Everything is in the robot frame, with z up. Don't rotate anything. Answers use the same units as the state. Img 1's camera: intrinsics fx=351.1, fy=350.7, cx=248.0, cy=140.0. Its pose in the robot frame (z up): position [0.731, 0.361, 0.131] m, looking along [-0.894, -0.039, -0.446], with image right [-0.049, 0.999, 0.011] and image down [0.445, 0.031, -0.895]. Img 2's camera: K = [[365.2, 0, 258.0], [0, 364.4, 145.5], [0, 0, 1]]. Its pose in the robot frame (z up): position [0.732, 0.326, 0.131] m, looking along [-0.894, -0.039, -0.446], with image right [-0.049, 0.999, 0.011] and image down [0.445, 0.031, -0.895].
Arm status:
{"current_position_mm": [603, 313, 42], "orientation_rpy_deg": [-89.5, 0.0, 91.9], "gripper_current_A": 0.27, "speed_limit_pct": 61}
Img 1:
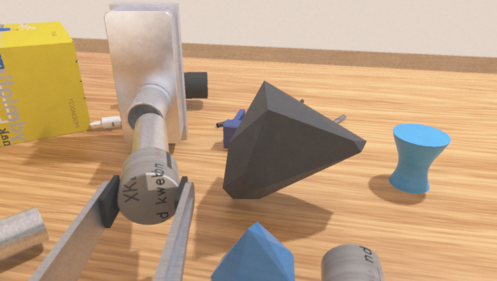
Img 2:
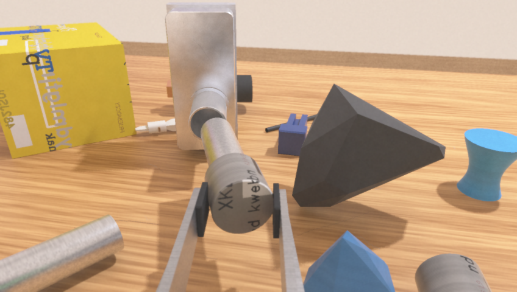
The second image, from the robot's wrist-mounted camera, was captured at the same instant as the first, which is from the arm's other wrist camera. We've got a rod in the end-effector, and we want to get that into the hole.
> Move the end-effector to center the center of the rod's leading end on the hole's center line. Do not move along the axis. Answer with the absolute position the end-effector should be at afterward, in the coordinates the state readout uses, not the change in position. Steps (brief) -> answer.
Now at [603, 313, 42]
Move by [1, -6, 1]
x: 603 + 1 = 604
y: 313 - 6 = 307
z: 42 + 1 = 43
Final answer: [604, 307, 43]
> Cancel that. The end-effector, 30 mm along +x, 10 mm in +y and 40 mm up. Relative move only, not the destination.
[30, 10, 40]
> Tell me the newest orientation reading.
[-89.5, 0.0, 91.9]
